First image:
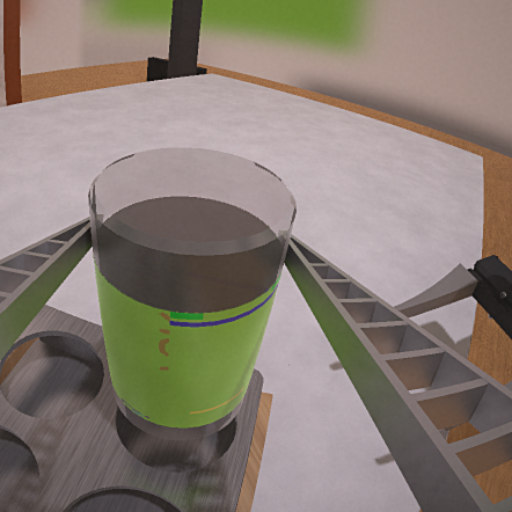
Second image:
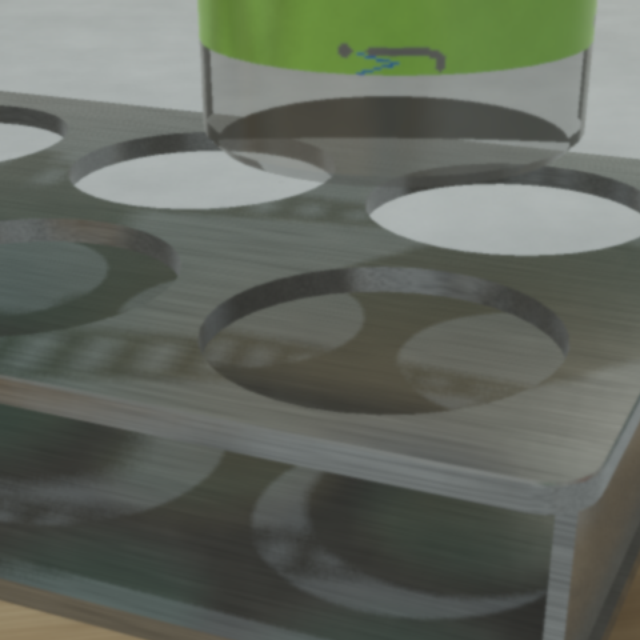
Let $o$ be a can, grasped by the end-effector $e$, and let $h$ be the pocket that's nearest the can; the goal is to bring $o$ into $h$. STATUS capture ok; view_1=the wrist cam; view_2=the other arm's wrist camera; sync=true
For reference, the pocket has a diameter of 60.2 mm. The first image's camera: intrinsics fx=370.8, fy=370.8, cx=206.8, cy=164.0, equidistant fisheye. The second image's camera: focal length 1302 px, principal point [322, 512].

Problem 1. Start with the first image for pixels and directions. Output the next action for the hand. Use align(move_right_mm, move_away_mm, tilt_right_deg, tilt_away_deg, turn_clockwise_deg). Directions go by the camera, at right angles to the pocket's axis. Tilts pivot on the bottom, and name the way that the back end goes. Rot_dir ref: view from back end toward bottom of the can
align(0.0, -1.0, 0, 0, 0)
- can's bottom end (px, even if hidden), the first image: [179, 385]
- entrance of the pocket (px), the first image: [176, 418]
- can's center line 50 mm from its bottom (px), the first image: [184, 310]
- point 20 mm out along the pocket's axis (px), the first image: [177, 399]
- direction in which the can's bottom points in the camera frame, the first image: [-0.09, 0.91, 0.41]
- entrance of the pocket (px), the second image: [382, 331]
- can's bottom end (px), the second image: [392, 136]
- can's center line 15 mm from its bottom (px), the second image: [395, 31]
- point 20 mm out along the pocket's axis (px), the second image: [385, 212]
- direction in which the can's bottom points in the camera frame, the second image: [0.00, 0.86, 0.51]
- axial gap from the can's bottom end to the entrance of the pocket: 31.7 mm
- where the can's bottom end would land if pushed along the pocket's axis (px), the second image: [388, 332]
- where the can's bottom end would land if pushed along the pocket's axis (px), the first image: [176, 416]
